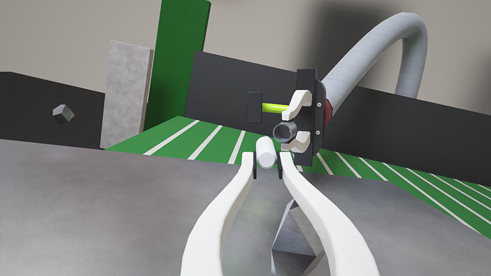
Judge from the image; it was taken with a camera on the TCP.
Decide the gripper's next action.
Tilt the held workpiece's tail end 18° left and 3° toward the top of the picture, pivoting on its tip. Shift the held workpiece 8 mm right and 6 mm toward the top of the picture. Then push it straight in.

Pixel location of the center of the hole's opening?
[282, 133]

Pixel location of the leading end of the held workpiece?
[264, 144]

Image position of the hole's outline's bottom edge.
[282, 141]

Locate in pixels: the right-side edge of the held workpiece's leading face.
[271, 144]

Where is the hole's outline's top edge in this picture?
[282, 124]

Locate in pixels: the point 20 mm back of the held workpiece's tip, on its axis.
[265, 152]

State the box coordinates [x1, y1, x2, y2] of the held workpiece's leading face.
[258, 138, 271, 150]

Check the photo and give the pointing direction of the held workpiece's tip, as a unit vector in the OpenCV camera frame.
[0.03, -0.22, 0.98]

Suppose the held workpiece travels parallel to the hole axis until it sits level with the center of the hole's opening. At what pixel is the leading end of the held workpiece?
[272, 139]
